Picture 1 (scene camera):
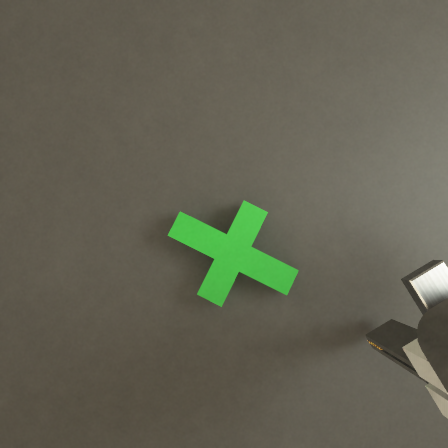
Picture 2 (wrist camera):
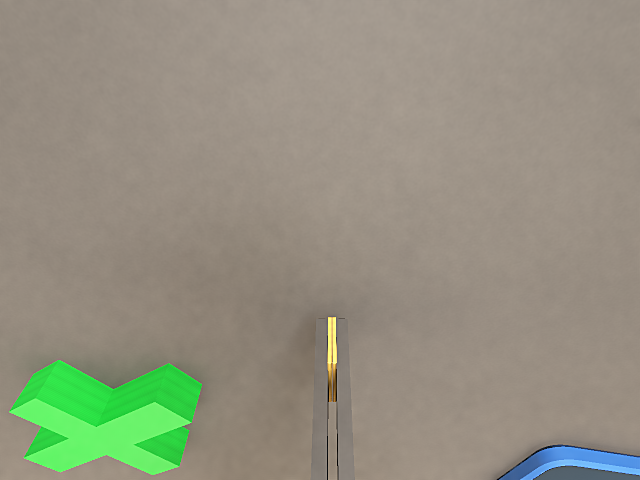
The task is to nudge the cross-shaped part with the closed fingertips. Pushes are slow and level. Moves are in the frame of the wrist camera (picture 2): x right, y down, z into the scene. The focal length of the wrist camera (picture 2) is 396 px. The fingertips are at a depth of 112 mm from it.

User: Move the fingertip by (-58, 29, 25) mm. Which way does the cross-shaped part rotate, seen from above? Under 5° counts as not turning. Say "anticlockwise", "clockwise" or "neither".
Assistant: neither

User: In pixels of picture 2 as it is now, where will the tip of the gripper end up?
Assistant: (162, 404)

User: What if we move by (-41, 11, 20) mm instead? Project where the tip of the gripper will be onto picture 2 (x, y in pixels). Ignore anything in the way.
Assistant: (205, 357)
